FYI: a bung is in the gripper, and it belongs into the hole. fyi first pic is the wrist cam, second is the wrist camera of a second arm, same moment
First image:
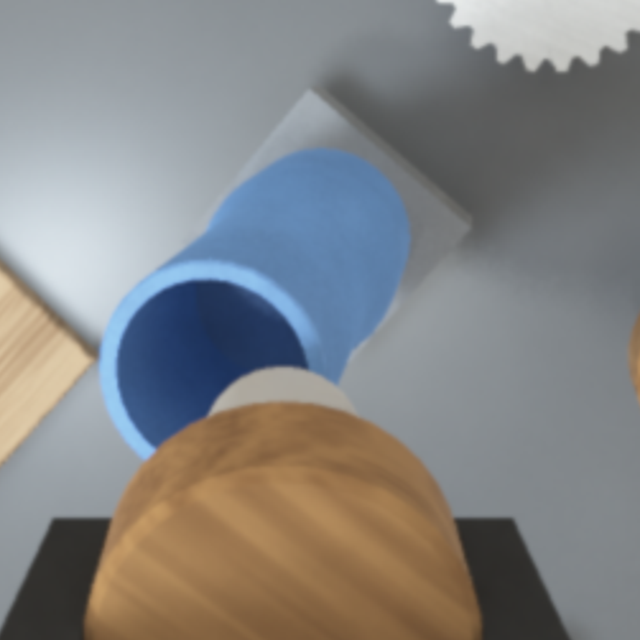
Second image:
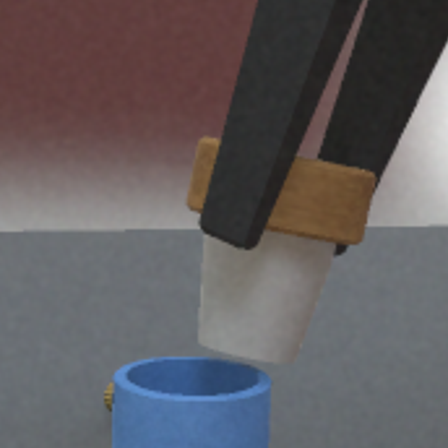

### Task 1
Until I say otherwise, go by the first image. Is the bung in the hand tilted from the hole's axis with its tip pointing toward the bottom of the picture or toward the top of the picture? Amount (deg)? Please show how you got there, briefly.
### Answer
Tip at (283, 440)
30 mm back along its center line: (283, 596)
If it were straight, that would be at (220, 566)
The difference has a component of 27.0 px toward the bottom of the picture
At about 10.24 px/mm, that's 27.0 / 10.24 = 2.6 mm
Its back end leans asin(2.6 / 30) = 5° that way, so its tip points toward the top of the picture
Final answer: up, 5 degrees
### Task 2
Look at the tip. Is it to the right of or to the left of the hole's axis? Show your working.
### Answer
Tip at (283, 440), hole at (211, 376)
Gap along the axis ≈ 3.7 mm
Pushed straight in, it lands at (288, 429)
Its miss has a component of 77.7 px to the right
Scale that way ≈ 7.89 px/mm
Offset = 77.7 / 7.89 = 9.8 mm
Final answer: right
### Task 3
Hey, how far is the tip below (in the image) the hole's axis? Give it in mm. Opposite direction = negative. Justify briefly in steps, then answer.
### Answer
Tip at (283, 440), hole at (211, 376)
Gap along the axis ≈ 3.7 mm
Pushed straight in, it lands at (288, 429)
Its miss has a component of 47.2 px toward the bottom of the picture
Scale that way ≈ 7.8 px/mm
Offset = 47.2 / 7.8 = 6.1 mm
Final answer: 6.1
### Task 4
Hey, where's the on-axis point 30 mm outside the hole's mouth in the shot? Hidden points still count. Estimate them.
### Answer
(131, 478)
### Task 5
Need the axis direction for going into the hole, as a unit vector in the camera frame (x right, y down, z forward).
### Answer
[0.19, -0.11, 0.98]
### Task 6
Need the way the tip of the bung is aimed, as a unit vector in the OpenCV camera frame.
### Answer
[0.00, -0.20, 0.98]
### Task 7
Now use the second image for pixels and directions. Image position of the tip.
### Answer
(246, 351)
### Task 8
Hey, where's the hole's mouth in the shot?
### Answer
(192, 376)
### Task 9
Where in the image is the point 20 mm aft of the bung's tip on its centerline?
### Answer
(268, 248)
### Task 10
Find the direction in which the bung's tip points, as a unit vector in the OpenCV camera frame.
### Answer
[-0.21, 0.98, 0.05]
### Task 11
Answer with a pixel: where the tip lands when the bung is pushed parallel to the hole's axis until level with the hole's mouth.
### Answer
(245, 370)
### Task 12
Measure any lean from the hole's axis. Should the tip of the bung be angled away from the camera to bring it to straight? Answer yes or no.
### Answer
yes
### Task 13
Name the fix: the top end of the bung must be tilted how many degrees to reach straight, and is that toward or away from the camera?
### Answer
8 degrees toward the camera
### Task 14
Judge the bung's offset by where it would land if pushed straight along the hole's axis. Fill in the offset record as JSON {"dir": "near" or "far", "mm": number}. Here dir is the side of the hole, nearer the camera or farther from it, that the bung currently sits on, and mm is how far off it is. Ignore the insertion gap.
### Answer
{"dir": "far", "mm": 5.9}
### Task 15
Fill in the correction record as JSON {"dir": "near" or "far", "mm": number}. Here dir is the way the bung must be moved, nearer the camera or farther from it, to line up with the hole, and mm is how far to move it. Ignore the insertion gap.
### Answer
{"dir": "near", "mm": 5.9}
